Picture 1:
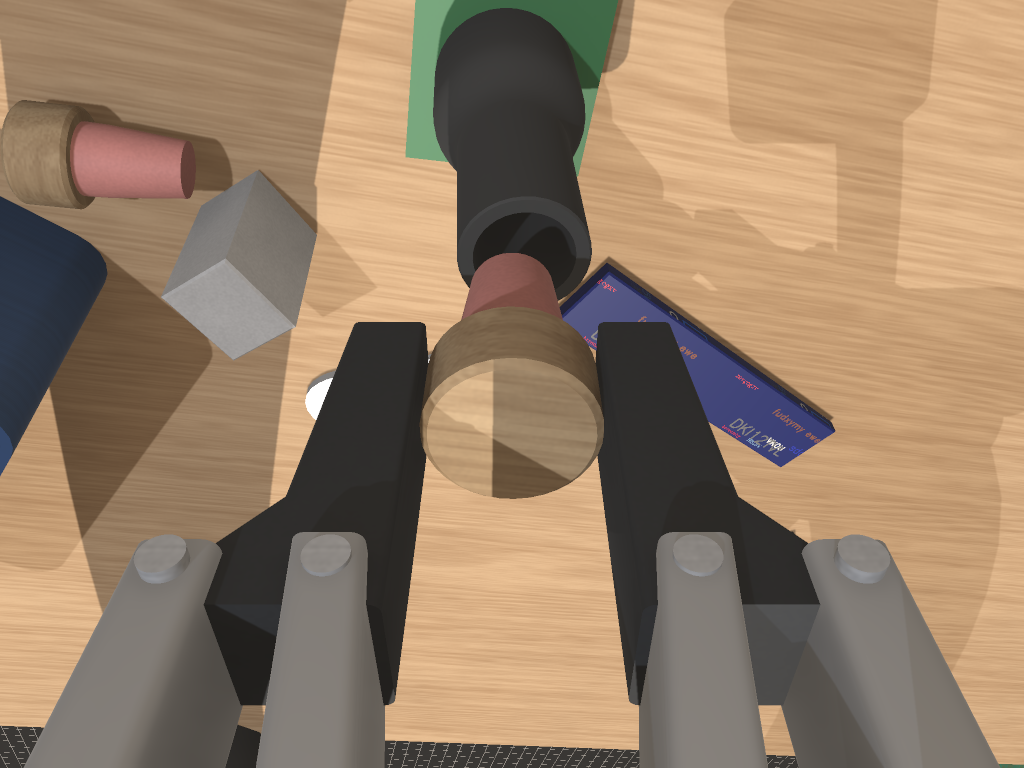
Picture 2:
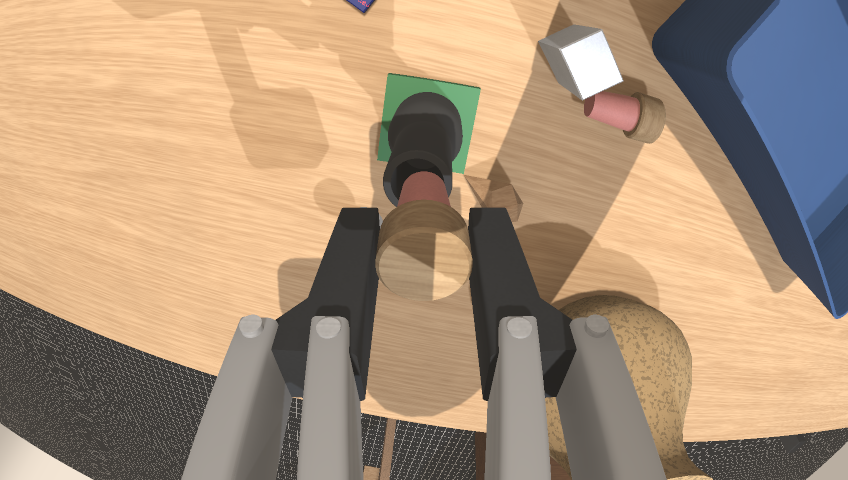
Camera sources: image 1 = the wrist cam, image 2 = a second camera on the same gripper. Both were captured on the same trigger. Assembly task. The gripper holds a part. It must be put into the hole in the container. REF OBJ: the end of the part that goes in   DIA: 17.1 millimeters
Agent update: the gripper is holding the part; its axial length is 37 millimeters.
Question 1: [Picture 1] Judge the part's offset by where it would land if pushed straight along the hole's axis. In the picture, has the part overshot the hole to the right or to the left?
It has overshot to the left.
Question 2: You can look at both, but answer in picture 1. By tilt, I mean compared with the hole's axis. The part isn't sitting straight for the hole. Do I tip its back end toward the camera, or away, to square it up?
Away
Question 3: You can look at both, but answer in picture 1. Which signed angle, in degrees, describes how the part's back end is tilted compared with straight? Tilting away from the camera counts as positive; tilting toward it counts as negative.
-6.5°
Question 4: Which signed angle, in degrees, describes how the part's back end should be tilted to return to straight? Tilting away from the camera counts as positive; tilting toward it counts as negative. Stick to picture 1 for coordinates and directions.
+6.5°
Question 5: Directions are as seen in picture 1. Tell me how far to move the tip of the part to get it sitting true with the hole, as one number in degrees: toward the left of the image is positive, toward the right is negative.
2.3°
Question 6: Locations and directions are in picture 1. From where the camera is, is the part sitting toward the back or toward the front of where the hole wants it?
back
